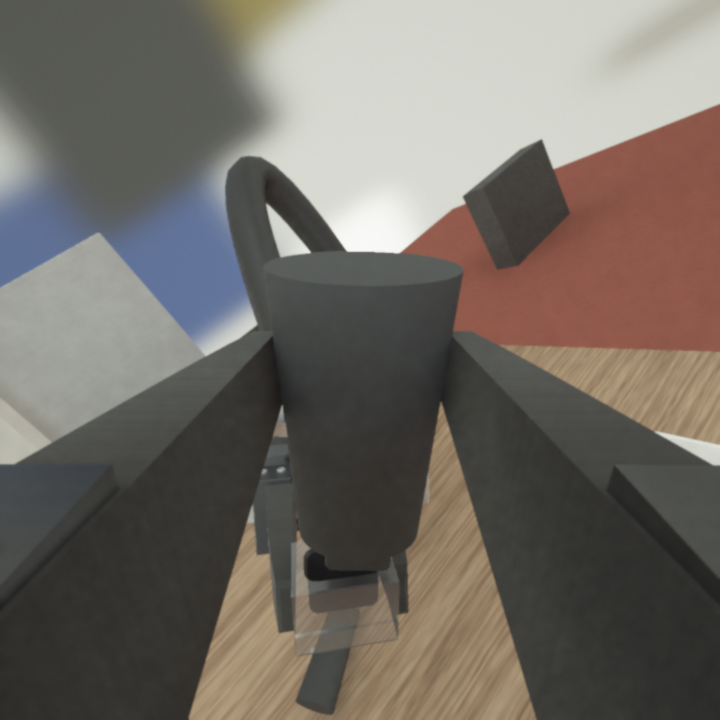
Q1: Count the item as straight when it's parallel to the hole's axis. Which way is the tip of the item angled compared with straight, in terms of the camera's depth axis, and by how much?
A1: Away from the camera, 12.0°
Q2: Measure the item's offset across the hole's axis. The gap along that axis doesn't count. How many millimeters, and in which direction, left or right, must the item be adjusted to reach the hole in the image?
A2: 5 mm, left
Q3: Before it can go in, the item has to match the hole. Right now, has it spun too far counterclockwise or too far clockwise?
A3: clockwise
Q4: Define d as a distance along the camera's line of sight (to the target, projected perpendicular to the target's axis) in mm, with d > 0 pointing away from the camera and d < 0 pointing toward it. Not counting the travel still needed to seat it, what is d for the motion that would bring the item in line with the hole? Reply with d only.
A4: 4
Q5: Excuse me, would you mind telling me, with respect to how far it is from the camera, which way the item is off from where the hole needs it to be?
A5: Too near the camera
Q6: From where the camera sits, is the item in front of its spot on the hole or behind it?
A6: in front
